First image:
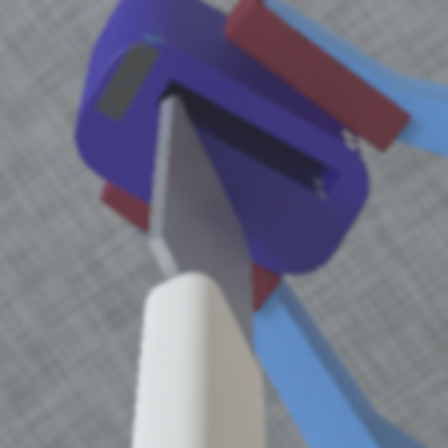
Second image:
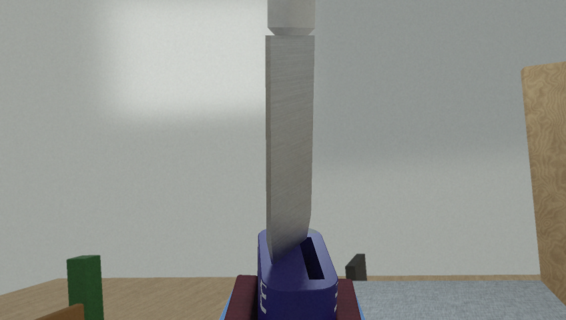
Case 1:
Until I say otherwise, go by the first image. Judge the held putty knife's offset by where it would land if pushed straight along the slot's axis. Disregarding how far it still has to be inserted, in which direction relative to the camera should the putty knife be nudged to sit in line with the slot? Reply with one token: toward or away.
toward
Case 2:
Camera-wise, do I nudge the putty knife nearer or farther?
nearer
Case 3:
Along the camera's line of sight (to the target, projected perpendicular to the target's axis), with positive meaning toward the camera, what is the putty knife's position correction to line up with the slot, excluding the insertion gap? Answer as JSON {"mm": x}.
{"mm": 2.9}
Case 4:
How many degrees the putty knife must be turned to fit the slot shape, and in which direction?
35° counterclockwise
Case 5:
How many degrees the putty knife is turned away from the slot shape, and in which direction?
35° clockwise
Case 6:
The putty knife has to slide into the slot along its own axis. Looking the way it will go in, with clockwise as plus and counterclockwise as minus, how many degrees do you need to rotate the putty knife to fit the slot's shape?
-35°
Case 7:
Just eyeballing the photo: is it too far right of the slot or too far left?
It's too far left.
